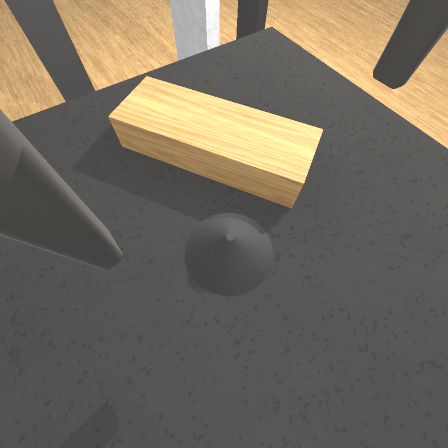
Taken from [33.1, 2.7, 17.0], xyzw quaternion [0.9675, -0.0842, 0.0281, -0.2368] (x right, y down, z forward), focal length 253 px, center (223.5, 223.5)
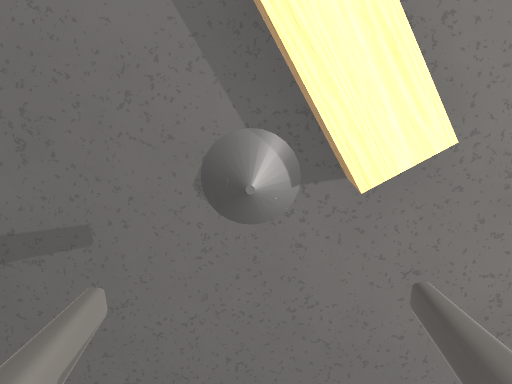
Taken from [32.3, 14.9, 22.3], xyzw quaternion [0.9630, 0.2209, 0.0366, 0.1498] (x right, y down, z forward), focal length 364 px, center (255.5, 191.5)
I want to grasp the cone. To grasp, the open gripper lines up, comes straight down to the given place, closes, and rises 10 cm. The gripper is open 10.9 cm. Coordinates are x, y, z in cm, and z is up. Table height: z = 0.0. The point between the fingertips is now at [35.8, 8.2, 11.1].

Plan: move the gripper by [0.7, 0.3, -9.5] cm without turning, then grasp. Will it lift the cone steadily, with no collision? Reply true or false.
false

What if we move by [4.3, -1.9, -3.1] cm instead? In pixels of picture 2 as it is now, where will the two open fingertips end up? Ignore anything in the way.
[205, 326] and [438, 322]

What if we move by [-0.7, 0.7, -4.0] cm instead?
[130, 230] and [370, 226]

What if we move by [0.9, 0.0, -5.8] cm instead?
[166, 240] and [378, 236]

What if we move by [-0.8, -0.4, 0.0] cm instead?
[80, 301] and [385, 295]
